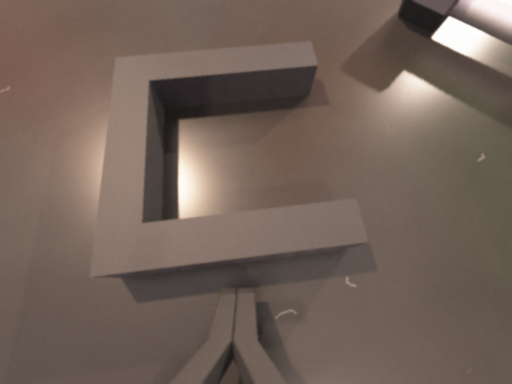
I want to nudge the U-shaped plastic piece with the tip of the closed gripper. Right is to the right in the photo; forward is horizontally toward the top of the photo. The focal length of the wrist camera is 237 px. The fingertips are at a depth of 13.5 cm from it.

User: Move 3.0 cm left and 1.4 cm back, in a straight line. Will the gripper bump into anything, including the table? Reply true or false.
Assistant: false

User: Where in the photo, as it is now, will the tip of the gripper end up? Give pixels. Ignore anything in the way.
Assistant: [181, 325]

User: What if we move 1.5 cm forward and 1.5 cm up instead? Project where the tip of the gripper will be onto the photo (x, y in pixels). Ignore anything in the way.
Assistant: [236, 268]

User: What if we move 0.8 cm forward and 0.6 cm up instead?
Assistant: [237, 284]
